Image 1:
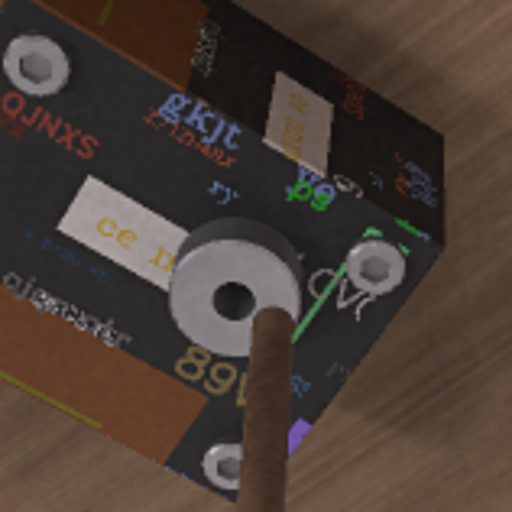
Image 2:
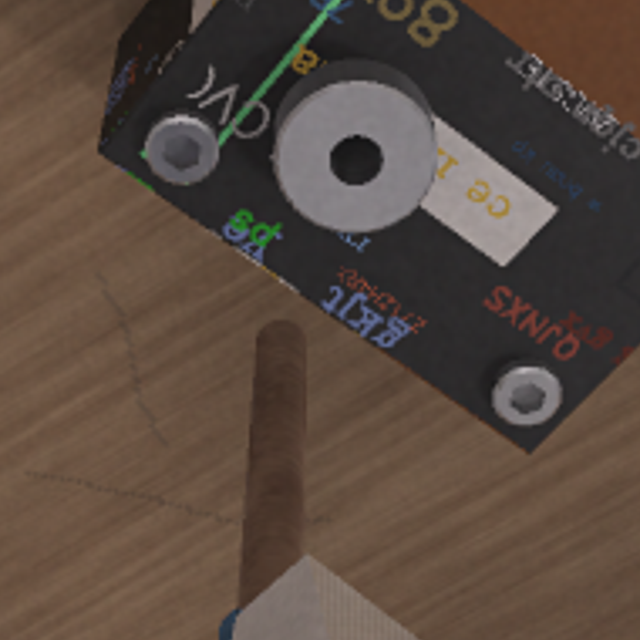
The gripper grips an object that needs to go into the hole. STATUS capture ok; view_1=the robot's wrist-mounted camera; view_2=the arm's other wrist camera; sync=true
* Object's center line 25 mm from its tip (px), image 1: (262, 481)
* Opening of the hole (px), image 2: (356, 160)
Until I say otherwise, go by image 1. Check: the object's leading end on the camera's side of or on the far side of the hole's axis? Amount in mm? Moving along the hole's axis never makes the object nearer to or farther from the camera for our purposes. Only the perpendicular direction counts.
Camera's side, 8.9 mm
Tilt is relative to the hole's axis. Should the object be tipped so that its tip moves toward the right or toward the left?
Its tip should move toward the right.
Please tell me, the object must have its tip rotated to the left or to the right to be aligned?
To the right.
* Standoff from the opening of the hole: 19.2 mm
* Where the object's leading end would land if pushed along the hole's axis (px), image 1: (286, 234)
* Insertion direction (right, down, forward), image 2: [0.00, -0.49, 0.87]
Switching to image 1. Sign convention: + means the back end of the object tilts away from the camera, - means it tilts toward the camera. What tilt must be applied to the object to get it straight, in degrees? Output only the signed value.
-3
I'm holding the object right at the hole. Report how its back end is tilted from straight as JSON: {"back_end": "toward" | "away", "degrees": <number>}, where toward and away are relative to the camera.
{"back_end": "away", "degrees": 3}
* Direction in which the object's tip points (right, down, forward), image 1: [-0.05, -0.63, 0.77]
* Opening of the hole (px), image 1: (234, 301)
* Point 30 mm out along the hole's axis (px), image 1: (206, 453)
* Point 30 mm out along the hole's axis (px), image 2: (372, 323)
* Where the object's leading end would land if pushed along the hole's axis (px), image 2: (280, 238)
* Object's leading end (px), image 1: (273, 324)
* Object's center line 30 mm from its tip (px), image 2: (273, 535)
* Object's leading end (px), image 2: (281, 342)
